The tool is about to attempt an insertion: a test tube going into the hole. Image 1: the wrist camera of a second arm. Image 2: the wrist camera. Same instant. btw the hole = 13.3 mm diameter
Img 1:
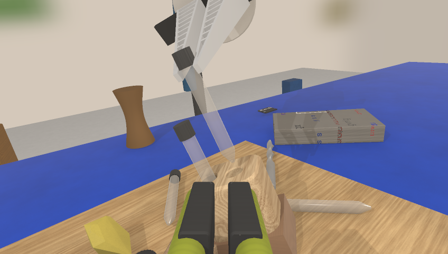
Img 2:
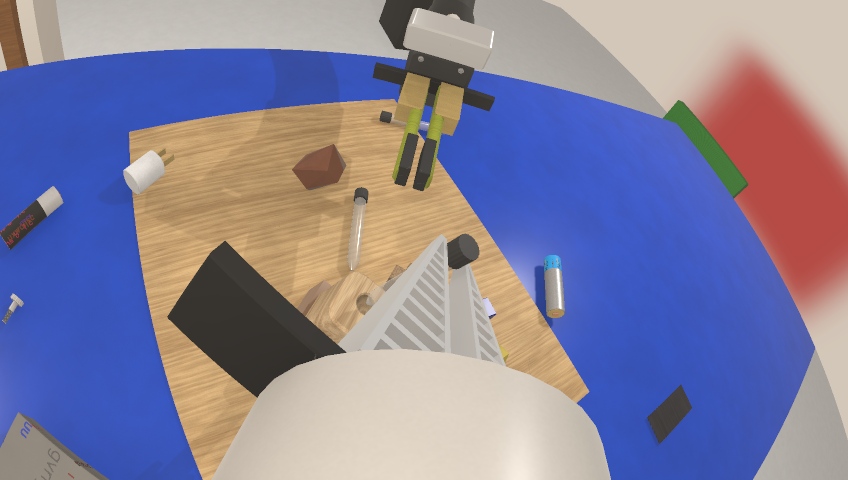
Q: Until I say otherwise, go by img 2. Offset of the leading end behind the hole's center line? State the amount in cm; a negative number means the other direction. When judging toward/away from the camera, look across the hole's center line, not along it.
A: -0.32
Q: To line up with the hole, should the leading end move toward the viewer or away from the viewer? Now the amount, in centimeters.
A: away, 0.32 cm
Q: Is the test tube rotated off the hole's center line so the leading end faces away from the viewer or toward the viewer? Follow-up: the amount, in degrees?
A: toward, 1 degree
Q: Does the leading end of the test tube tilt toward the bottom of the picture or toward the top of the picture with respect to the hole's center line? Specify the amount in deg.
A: down, 1 degree
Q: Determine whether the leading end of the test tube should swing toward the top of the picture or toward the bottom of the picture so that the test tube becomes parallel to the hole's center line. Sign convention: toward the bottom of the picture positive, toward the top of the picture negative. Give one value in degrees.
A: -1
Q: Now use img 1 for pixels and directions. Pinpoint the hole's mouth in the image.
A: (233, 171)
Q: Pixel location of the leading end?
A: (233, 161)
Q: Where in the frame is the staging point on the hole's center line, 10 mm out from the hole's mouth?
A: (228, 160)
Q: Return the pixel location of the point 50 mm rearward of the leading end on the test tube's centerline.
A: (204, 101)
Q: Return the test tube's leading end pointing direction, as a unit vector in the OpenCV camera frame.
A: [0.41, 0.87, 0.27]
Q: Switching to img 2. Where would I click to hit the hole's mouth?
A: (366, 304)
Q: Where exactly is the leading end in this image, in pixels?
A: (368, 302)
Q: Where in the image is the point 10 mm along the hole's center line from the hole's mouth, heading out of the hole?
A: (375, 300)
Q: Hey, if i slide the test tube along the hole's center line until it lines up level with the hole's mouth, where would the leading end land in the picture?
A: (362, 305)
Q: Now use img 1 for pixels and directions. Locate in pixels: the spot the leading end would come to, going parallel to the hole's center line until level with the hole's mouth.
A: (236, 169)
